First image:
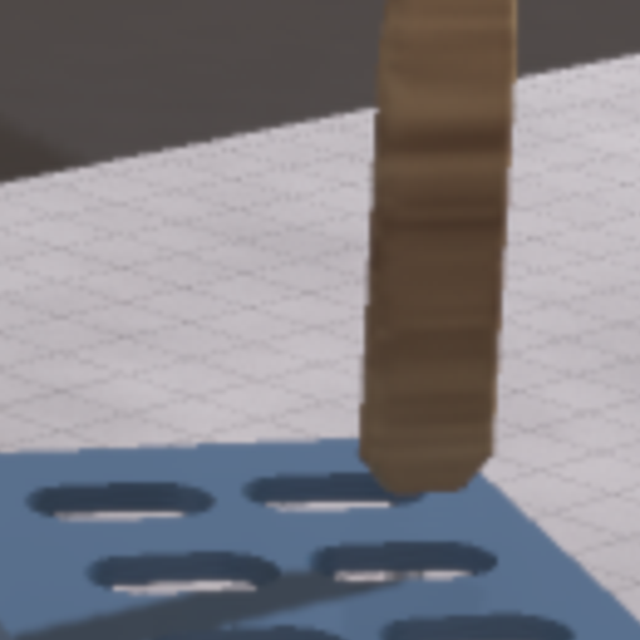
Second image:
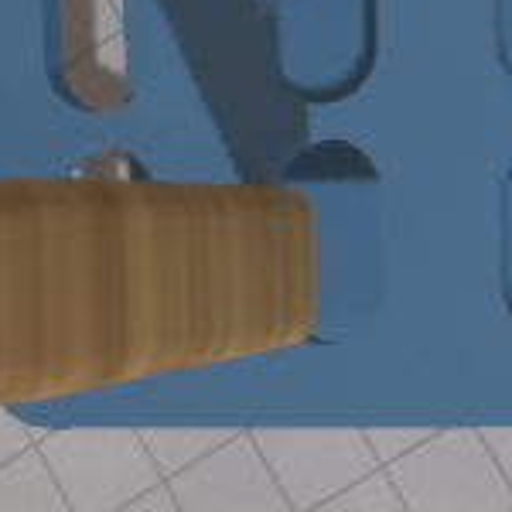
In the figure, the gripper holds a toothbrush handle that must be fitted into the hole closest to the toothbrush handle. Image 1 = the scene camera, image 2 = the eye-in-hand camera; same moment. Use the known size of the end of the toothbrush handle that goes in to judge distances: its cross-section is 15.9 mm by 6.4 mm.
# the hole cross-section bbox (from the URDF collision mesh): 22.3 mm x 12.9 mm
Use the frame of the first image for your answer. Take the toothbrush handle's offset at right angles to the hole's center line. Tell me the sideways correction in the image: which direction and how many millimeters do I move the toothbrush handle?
Left, 2 mm
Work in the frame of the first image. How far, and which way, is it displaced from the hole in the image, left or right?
2 mm right
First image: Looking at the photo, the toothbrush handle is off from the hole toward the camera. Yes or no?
No
